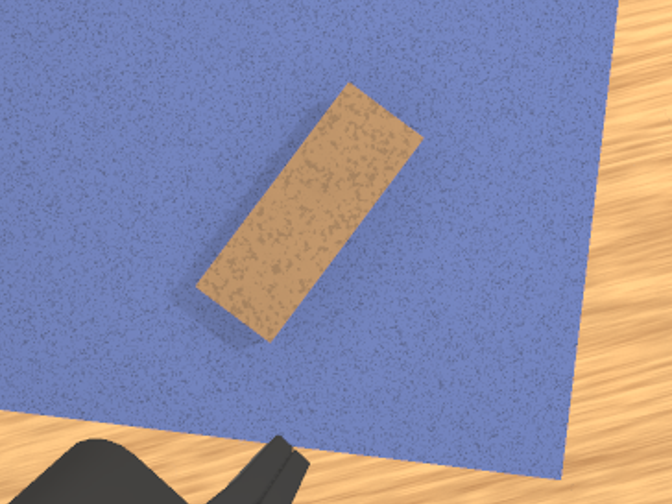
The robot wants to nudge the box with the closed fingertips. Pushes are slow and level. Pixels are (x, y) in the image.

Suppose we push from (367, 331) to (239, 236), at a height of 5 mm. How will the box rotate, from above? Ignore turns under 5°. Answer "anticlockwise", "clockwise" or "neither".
clockwise
